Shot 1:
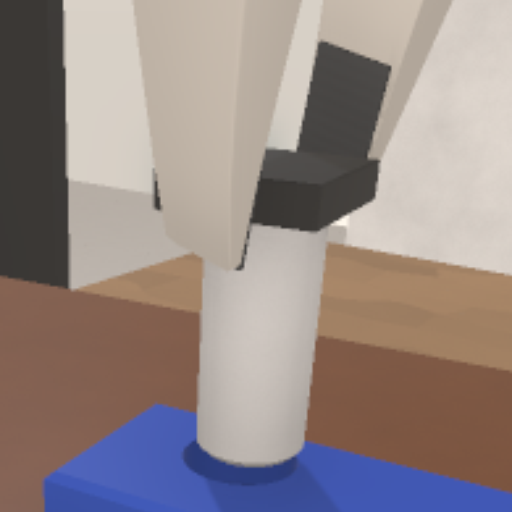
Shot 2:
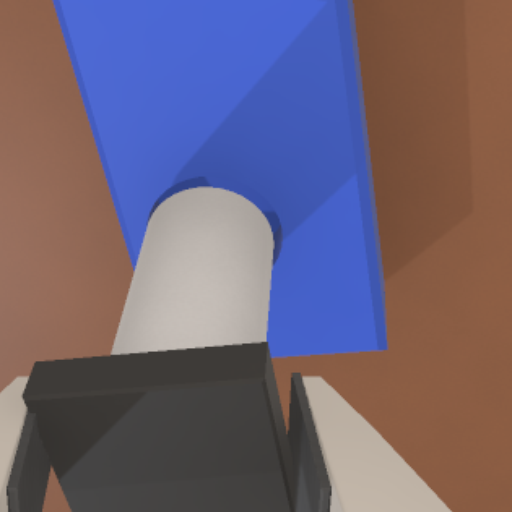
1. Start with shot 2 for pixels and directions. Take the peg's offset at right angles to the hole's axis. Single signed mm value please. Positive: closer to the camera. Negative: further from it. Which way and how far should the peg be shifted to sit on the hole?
-2

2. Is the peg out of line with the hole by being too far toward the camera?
Yes

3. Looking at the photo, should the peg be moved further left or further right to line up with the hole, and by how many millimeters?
Further right, 1 mm

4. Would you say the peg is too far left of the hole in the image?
Yes
